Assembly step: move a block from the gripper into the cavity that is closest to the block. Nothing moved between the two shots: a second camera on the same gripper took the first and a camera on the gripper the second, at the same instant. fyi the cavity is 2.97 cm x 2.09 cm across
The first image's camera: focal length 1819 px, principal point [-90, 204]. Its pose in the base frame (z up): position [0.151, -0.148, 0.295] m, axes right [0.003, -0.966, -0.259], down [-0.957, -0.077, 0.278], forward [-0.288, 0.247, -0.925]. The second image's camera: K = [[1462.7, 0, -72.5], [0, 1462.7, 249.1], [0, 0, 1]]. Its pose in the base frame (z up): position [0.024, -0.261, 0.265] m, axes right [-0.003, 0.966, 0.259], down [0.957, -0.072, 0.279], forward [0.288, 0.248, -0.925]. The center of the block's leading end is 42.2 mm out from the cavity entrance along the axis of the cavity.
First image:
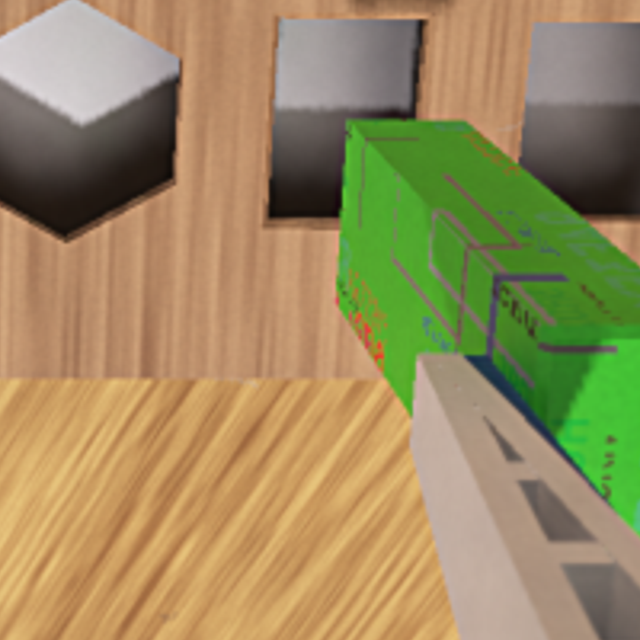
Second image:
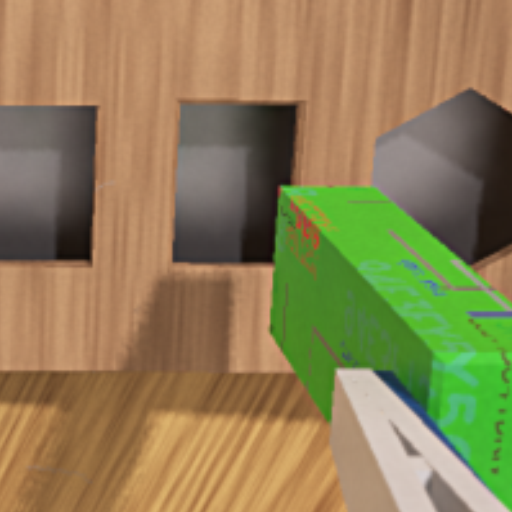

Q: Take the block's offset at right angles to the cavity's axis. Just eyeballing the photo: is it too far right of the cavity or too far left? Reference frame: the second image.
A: It's too far right.
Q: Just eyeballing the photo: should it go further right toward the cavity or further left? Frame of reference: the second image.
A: It should go further left.
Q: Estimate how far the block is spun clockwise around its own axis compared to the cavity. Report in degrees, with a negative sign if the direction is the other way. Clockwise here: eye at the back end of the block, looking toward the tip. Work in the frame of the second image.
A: 0
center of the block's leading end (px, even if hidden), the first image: [397, 210]
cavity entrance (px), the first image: [347, 123]
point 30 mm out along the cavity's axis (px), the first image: [402, 181]
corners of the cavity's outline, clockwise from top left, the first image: [280, 19], [430, 20], [412, 223], [268, 223]
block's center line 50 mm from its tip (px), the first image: [534, 366]
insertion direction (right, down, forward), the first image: [0.00, -0.29, 0.96]
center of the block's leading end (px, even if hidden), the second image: [318, 258]
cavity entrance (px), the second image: [235, 188]
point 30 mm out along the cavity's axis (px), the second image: [274, 235]
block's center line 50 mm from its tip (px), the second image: [429, 385]
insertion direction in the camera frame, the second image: [0.00, -0.29, 0.96]
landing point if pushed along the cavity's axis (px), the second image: [257, 188]
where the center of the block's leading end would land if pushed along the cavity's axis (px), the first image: [320, 123]
